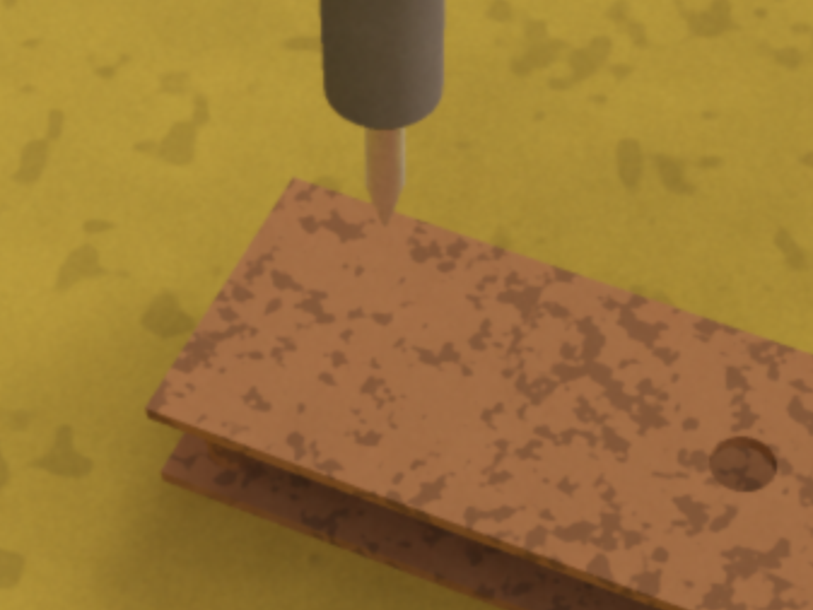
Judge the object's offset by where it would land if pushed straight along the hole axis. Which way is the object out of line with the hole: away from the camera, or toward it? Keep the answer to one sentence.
It is out of line away from the camera.
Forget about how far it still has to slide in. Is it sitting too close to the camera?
No
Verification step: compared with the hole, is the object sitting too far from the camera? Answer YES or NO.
YES
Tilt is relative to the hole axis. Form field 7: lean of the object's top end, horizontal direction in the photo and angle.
Right, 2°
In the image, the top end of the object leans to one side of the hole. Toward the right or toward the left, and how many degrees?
Toward the right, 2°
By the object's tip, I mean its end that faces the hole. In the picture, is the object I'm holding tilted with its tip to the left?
Yes
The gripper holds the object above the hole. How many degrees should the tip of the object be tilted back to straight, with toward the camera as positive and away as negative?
-2°
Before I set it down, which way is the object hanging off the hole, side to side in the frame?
Left
